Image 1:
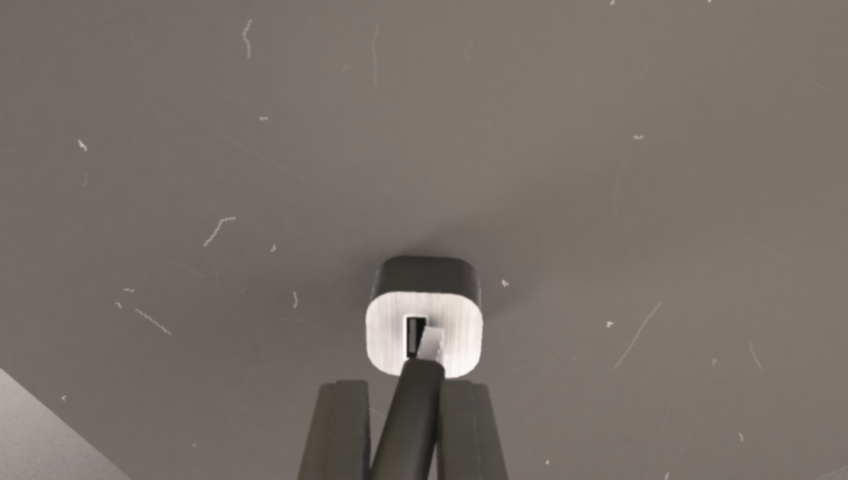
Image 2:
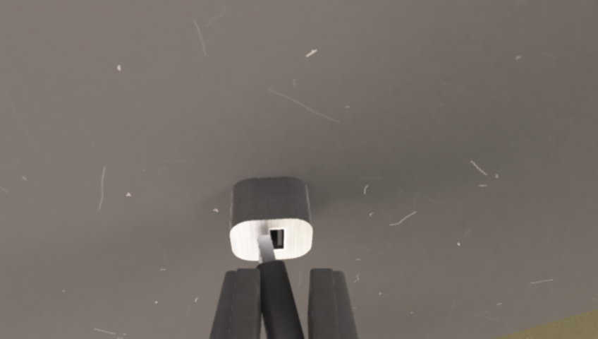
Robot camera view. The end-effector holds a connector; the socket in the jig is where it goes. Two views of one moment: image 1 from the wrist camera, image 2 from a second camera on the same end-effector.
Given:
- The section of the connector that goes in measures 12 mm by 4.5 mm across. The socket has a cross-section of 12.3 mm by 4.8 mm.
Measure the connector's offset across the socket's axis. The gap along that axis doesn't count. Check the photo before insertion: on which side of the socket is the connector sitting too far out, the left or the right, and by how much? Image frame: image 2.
The left, 4.6 mm

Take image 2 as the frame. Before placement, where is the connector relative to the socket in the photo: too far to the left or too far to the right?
It's too far to the left.

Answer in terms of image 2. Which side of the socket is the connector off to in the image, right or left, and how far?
Left, 4.6 mm

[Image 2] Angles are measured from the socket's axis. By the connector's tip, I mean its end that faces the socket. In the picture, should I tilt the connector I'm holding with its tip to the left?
No

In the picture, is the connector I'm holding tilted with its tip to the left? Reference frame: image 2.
Yes

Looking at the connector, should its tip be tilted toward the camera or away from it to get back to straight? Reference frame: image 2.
toward

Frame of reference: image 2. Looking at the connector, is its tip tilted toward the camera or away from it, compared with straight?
away
